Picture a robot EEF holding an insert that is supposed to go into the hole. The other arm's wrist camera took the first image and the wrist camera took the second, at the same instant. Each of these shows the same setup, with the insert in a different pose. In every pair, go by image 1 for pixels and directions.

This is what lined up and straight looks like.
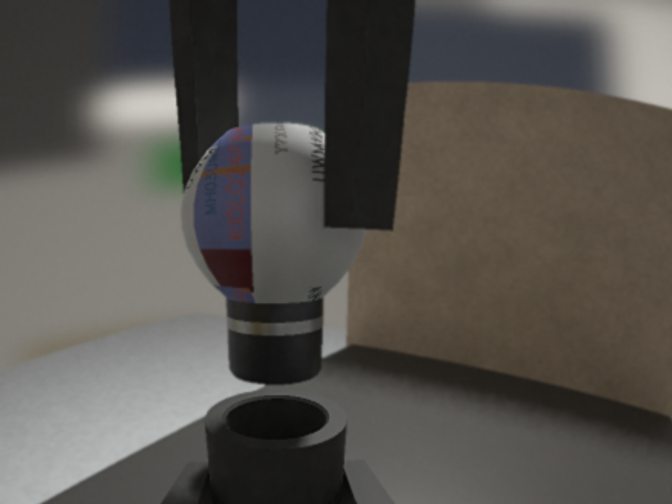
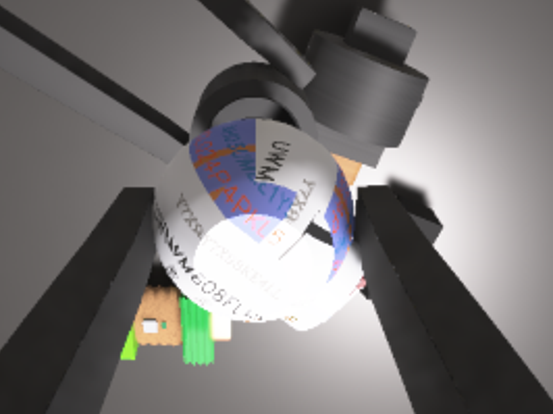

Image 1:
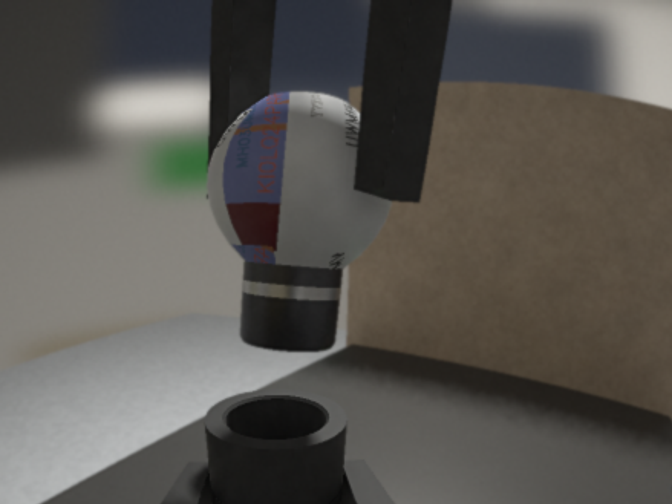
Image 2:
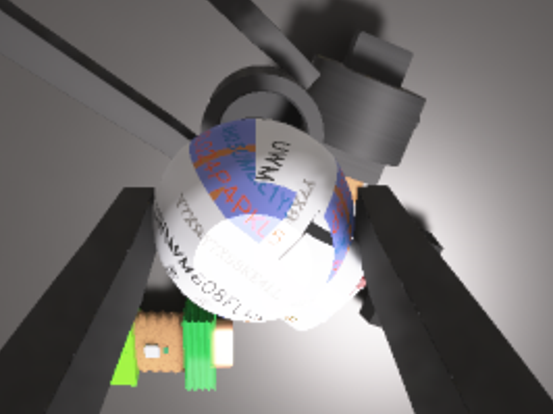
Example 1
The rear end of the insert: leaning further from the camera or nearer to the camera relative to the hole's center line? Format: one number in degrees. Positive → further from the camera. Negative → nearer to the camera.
3

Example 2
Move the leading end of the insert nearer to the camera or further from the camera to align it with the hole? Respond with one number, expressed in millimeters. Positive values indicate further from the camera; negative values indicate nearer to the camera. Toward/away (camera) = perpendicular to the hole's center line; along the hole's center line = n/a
0.9

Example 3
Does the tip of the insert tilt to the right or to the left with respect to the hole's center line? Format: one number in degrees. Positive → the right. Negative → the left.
-4

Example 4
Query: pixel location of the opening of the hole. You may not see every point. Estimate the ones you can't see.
(275, 414)

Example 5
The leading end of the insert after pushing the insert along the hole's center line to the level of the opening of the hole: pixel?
(287, 416)

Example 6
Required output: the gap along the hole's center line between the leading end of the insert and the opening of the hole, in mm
18.3

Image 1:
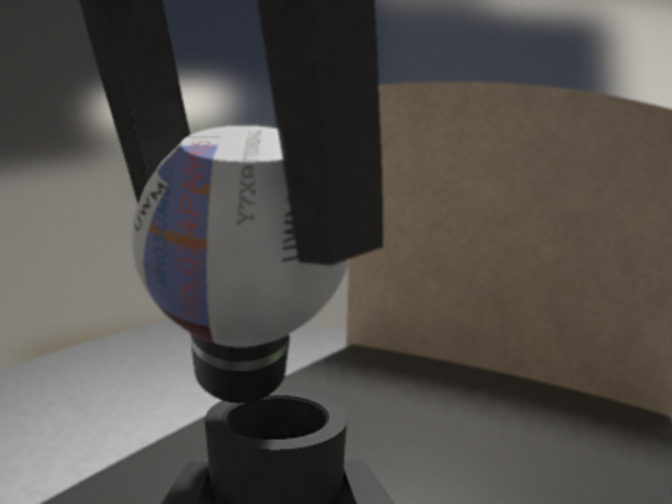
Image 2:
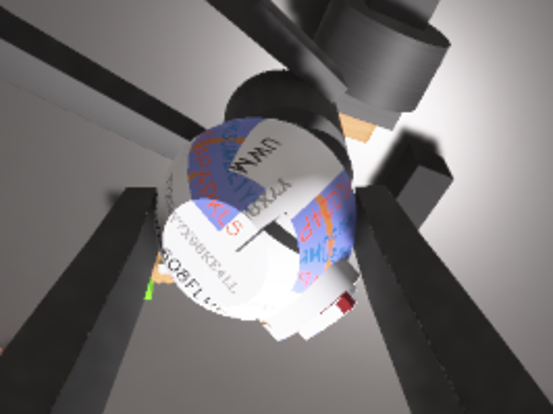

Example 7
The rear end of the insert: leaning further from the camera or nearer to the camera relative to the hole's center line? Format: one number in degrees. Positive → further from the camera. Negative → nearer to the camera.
-28

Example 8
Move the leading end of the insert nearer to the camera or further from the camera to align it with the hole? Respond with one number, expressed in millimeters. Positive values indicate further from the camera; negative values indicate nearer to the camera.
-1.1

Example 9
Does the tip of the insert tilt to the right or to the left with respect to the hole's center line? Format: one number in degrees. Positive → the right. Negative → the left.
-3

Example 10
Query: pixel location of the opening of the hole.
(275, 414)

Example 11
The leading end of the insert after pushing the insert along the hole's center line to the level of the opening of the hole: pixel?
(241, 414)

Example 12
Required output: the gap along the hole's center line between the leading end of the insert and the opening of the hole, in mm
11.3

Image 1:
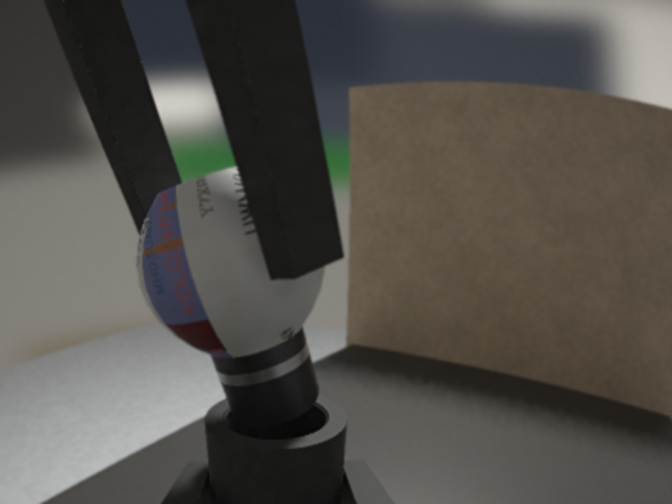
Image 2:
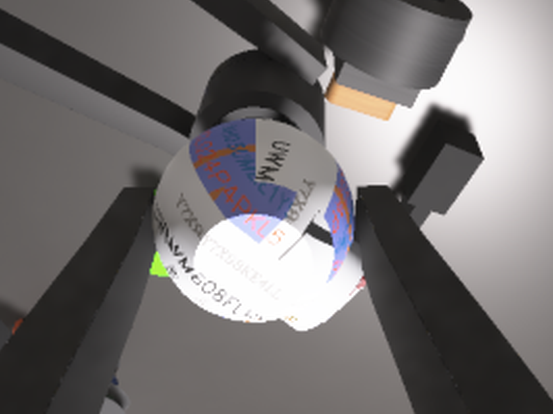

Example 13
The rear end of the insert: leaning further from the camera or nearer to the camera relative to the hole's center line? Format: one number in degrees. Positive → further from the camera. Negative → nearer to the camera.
-5

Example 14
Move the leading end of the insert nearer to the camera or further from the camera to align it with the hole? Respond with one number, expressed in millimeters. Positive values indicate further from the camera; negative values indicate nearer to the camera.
0.4

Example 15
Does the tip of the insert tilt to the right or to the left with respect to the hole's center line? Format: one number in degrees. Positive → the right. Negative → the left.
15

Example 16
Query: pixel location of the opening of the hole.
(275, 414)

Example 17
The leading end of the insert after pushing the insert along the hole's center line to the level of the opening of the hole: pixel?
(276, 415)

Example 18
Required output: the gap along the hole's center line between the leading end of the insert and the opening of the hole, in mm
3.3

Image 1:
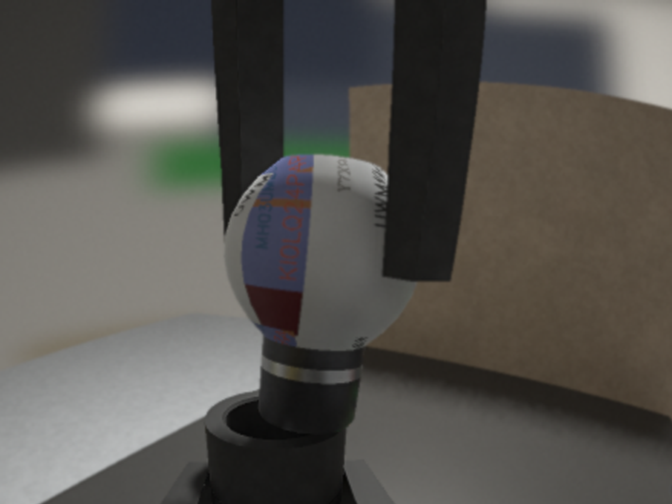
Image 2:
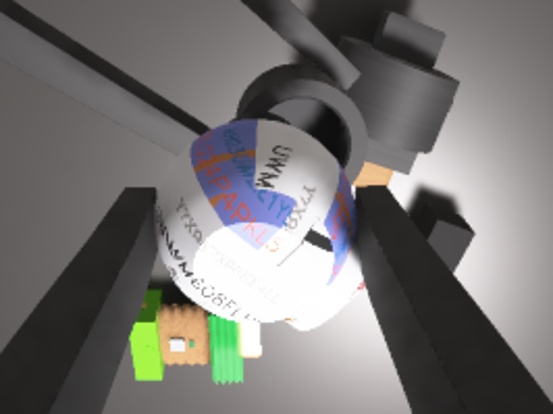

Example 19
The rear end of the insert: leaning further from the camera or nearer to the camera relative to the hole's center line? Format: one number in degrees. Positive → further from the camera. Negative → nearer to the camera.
2

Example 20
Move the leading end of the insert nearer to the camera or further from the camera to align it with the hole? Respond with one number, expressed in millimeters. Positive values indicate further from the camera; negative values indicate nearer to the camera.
7.9

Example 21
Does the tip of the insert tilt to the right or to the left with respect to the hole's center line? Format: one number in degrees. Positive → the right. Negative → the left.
-5

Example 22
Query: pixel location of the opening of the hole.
(275, 414)

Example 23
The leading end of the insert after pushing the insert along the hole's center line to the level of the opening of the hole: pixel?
(305, 429)

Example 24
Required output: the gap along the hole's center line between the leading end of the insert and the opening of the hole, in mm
3.8

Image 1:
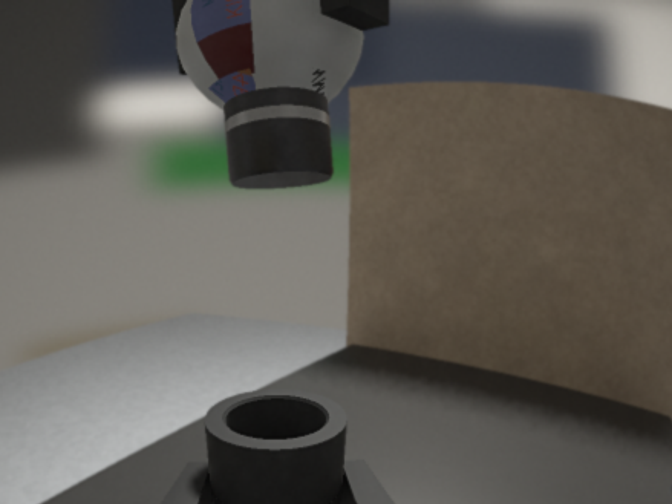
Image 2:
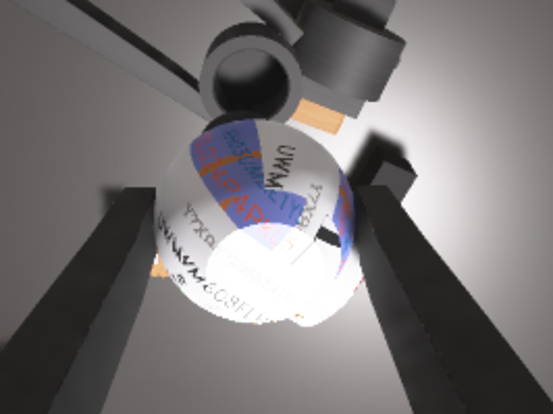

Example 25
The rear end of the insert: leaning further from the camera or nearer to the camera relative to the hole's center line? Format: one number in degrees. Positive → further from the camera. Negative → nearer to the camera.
4

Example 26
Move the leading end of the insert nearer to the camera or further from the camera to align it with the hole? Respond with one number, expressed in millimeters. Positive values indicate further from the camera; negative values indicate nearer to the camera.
1.8

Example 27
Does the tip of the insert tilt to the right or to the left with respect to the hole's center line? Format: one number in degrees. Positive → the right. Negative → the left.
4

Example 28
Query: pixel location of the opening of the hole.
(275, 414)

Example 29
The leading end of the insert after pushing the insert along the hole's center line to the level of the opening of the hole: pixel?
(282, 418)

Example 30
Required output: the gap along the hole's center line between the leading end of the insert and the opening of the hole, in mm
53.7
